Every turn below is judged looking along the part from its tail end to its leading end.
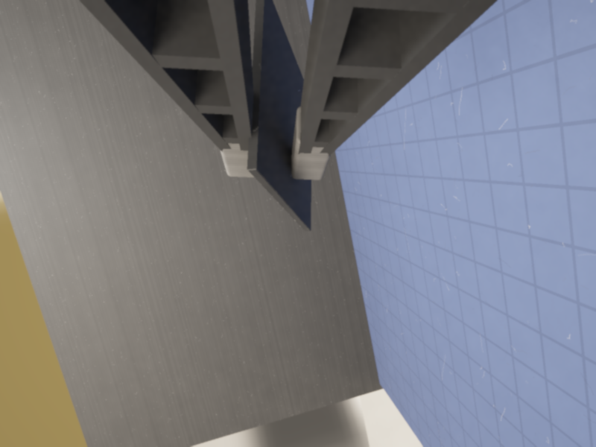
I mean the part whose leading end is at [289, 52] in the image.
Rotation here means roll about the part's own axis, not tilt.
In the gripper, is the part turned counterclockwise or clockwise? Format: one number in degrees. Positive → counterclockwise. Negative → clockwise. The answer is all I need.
18
